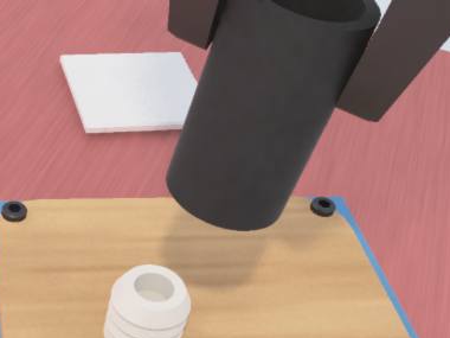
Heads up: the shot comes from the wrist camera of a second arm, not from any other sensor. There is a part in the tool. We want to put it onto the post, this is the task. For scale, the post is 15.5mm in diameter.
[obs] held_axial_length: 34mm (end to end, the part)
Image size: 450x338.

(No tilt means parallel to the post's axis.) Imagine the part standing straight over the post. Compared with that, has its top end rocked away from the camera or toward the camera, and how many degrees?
Away from the camera, 3 degrees.
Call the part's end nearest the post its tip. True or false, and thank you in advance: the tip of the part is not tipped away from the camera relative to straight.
True
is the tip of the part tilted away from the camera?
no
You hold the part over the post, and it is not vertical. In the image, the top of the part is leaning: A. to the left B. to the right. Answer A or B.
B
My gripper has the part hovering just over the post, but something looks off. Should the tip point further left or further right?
Further right.
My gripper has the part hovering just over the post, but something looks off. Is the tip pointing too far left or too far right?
Too far left.
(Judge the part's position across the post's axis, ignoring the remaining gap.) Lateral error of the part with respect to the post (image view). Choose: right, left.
Right
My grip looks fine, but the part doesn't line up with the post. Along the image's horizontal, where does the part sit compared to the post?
To the right of it.
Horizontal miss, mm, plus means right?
7 mm
